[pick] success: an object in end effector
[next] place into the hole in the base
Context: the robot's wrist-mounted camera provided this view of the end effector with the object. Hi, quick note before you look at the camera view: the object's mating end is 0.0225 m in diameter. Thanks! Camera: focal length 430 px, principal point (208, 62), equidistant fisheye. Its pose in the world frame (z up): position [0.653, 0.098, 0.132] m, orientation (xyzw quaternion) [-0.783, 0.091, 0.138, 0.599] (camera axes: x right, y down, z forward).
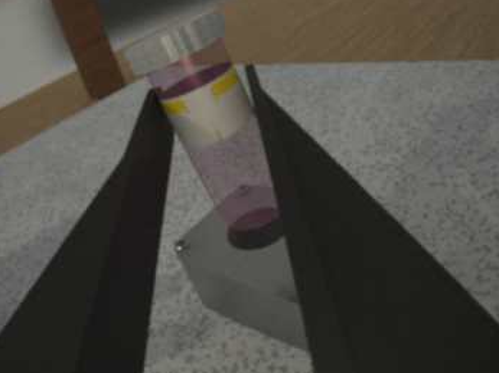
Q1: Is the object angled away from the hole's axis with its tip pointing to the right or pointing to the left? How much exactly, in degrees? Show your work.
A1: Tip at (257, 208)
50 mm back along its center line: (185, 60)
If it were straight, that would be at (203, 56)
The difference has a component of 18.2 px to the left
At about 3.76 px/mm, that's 18.2 / 3.76 = 4.8 mm
Its back end leans asin(4.8 / 50) = 6° that way, so its tip points to the right
Answer: 6 degrees right
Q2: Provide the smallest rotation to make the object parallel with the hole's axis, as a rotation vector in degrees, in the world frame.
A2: [4, 6, 0]
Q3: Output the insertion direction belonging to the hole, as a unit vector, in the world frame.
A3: [0.00, 0.00, -1.00]
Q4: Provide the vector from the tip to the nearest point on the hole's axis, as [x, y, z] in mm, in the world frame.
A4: [-5.1, 23.8, 0.0]
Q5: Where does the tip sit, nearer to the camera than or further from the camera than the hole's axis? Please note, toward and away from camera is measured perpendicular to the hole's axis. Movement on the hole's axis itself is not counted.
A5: nearer
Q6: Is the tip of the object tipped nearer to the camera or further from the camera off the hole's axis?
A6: nearer
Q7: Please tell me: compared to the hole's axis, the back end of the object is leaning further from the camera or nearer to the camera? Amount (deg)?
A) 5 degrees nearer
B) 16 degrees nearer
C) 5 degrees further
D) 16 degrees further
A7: C
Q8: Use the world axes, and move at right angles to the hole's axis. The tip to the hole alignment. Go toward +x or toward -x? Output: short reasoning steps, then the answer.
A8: Move to the right ≈ -2.1 mm, along [0.99, 0.13, 0.00]
Move further from the camera ≈ 24.2 mm, along [-0.13, 0.99, 0.00]
x: -2.1 × 0.99 + 24.2 × -0.13 = -5.2 mm
Answer: -x
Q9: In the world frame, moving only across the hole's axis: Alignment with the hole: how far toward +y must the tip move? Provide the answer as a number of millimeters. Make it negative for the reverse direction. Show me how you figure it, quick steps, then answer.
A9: Move to the right ≈ -2.1 mm, along [0.99, 0.13, 0.00]
Move further from the camera ≈ 24.2 mm, along [-0.13, 0.99, 0.00]
y: -2.1 × 0.13 + 24.2 × 0.99 = 23.7 mm
Answer: 23.7
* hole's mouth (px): (258, 227)
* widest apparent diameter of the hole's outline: 66 px
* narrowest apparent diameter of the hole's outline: 39 px
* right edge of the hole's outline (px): (289, 216)
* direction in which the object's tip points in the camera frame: [0.42, 0.89, 0.16]
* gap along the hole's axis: 25.6 mm
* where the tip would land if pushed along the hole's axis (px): (278, 265)
